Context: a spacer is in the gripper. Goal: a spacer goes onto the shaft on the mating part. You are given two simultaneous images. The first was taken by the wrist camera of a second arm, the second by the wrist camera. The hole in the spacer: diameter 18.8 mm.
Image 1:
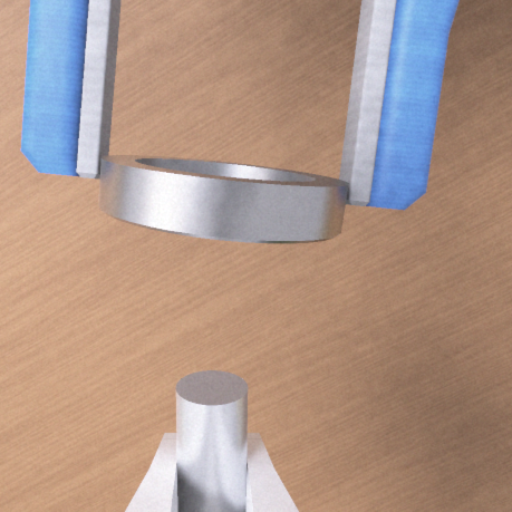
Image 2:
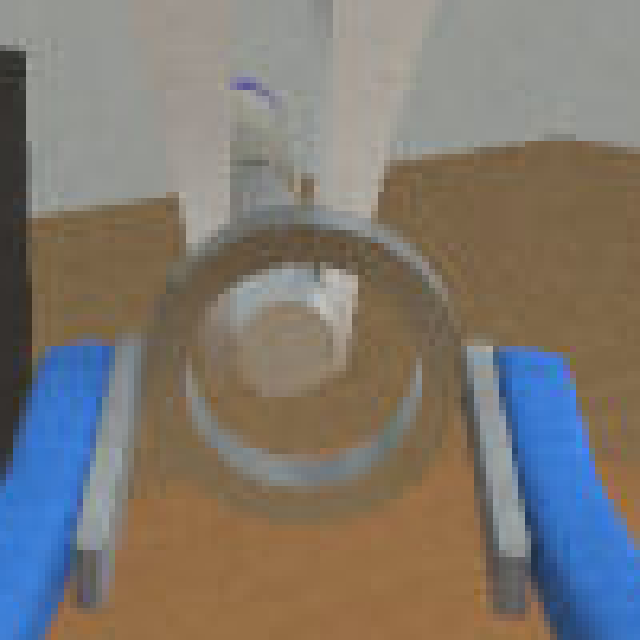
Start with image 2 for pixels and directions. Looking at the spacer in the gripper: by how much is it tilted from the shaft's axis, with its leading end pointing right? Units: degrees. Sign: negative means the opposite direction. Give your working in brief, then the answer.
Leading end at (303, 352)
10 mm back along its center line: (303, 405)
If it were straight, that would be at (316, 403)
The difference has a component of 13.5 px left
At about 13.1 px/mm, that's 13.5 / 13.1 = 1.0 mm
Its tail end leans asin(1.0 / 10) = 6° that way, so its leading end points right
Final answer: 6
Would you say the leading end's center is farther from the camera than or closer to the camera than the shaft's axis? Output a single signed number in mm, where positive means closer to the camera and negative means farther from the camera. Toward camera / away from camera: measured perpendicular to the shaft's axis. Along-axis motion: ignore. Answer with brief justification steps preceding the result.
Image 2: leading end at (303, 352), shaft at (286, 348)
Image 1: leading end at (220, 216), shaft at (211, 386)
Let g be the gap along the axis, d the offset away from image 2's camera, and s the offset to the right in image 2
s ≈ 1.5 mm
In image 2 it looks 0.6 mm out along the axis: 0.39 g + 0.92 d - 0.01 s = 0.6
In image 1 it looks 17.5 mm out along the axis: 0.88 g + 0.45 d - 0.11 s = 17.5
Solving: g = 25.2 mm, d = -10.0 mm
Final answer: 10.0
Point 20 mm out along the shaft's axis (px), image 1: (211, 242)
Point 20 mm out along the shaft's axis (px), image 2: (306, 439)
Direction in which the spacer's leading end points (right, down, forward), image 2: [0.00, -0.17, 0.99]
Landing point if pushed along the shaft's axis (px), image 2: (278, 249)
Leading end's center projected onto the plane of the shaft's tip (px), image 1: (219, 428)
